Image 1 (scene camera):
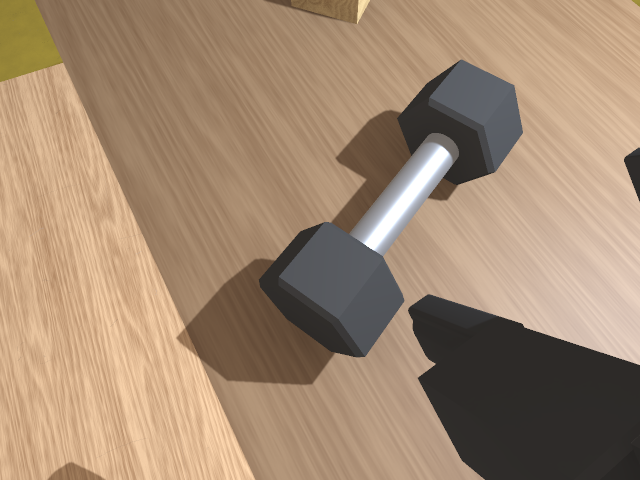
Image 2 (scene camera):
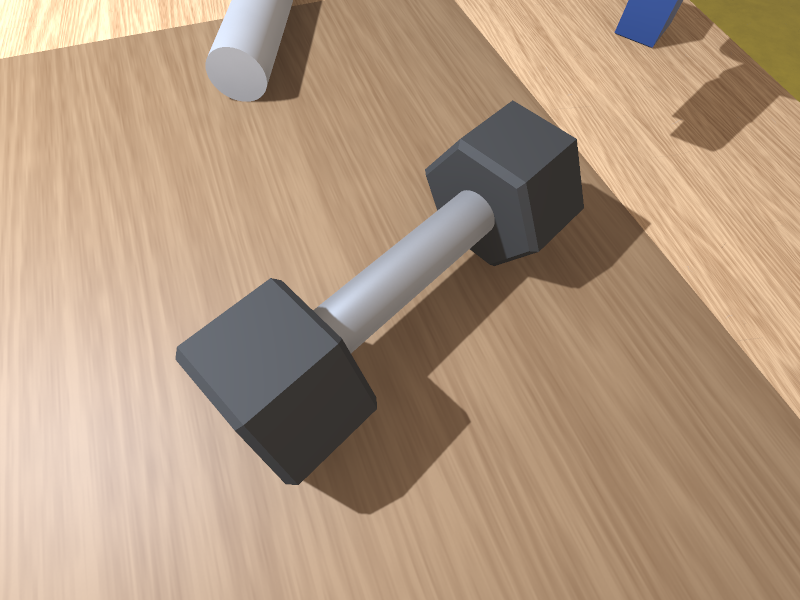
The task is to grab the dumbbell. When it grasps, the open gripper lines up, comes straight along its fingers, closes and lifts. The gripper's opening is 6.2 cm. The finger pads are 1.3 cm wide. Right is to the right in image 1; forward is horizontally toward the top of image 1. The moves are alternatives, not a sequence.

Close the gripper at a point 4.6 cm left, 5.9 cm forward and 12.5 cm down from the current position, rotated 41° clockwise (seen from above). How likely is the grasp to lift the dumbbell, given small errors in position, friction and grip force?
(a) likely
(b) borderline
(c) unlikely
c

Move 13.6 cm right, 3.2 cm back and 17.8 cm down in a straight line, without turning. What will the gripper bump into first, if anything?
The steel rod
